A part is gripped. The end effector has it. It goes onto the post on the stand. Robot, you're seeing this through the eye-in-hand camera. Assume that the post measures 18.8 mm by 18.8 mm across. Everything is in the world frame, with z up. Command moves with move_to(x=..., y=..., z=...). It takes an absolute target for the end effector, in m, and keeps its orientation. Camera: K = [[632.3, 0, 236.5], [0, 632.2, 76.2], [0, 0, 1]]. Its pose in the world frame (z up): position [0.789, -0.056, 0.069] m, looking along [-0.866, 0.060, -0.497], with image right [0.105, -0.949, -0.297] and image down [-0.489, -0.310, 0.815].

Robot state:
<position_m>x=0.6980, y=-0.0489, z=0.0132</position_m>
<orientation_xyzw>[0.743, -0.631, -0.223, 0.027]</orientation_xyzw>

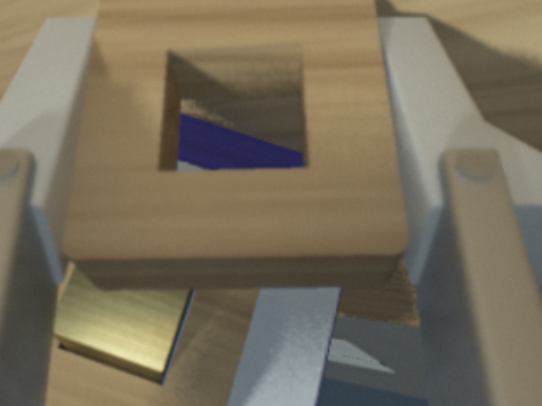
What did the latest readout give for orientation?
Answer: [0.743, -0.631, -0.223, 0.027]
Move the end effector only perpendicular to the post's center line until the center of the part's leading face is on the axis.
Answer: move_to(x=0.6980, y=-0.0386, z=0.0371)
